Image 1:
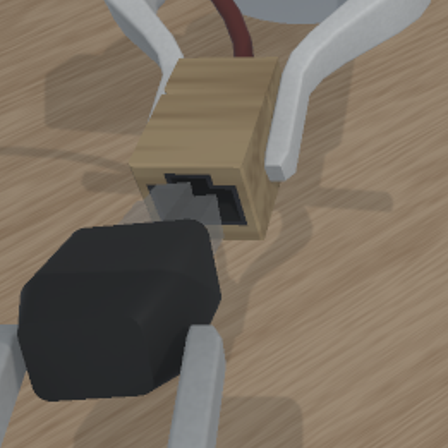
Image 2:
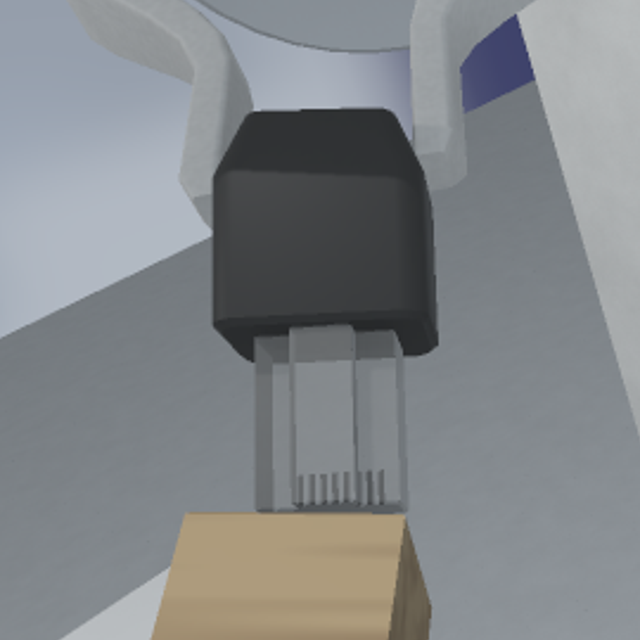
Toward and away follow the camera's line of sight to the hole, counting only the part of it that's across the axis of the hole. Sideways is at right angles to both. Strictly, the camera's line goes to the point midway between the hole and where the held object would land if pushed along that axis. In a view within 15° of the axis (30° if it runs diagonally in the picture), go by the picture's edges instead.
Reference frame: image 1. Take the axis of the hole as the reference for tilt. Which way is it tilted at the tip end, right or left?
right
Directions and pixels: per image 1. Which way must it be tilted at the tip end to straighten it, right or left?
left
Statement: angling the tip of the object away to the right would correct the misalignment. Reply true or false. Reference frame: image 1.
false
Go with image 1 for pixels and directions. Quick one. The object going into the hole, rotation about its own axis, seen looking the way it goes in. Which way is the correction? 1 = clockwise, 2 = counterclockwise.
1
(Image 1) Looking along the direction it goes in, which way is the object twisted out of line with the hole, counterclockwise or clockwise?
It's twisted 3° counterclockwise out of line.
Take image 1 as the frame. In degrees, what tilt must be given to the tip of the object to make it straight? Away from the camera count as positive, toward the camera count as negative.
-23°
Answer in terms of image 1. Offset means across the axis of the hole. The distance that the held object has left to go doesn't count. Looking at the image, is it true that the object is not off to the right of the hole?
Yes
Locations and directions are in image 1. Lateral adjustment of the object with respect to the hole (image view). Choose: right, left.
Right
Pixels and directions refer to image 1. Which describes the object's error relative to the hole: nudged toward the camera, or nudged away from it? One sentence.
It's nudged toward the camera.
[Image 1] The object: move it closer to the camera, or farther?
Farther
